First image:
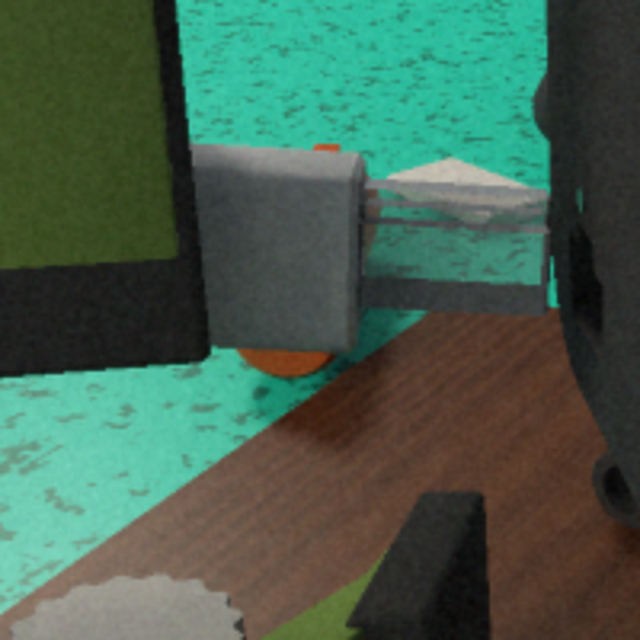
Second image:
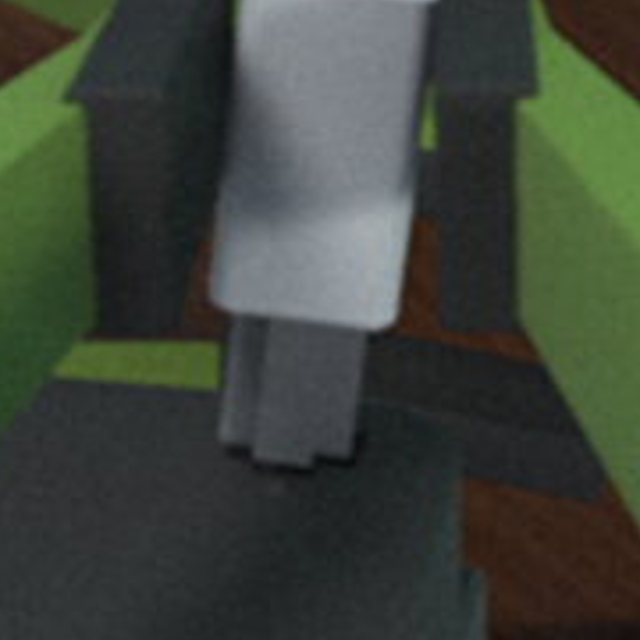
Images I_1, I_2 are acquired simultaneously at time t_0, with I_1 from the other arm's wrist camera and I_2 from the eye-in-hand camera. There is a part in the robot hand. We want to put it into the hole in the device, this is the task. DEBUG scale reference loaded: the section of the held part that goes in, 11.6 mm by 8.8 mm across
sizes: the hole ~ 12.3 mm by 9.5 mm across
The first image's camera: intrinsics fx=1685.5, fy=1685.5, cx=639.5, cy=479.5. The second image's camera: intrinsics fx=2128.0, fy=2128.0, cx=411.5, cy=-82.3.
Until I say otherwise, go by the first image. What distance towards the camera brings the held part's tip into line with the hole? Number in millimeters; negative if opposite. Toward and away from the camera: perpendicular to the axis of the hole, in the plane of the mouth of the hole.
-1.4
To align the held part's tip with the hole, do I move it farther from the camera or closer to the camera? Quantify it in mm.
farther, 1.4 mm
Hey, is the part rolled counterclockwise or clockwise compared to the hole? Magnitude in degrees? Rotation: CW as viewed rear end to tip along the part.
counterclockwise, 10°
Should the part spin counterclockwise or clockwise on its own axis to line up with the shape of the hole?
clockwise
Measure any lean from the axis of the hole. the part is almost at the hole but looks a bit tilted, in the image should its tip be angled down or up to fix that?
its tip should be angled up.
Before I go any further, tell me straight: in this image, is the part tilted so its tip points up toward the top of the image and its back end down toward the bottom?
No
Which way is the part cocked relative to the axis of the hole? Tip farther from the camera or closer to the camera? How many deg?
closer, 6°
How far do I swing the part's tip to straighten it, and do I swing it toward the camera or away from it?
6°, away from the camera
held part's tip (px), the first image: (546, 260)
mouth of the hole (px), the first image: (586, 298)
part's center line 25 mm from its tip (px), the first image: (234, 244)
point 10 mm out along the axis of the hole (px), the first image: (467, 309)
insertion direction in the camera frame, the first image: [0.97, -0.11, 0.22]
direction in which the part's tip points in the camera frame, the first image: [0.99, 0.04, 0.13]
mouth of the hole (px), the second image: (296, 444)
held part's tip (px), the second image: (286, 429)
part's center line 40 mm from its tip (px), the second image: (339, 20)
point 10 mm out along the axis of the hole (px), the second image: (294, 343)
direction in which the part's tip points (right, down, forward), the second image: [-0.13, 0.93, 0.33]
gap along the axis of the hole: 3.3 mm
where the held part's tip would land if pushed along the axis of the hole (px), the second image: (287, 463)
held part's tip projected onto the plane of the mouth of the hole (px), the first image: (585, 257)
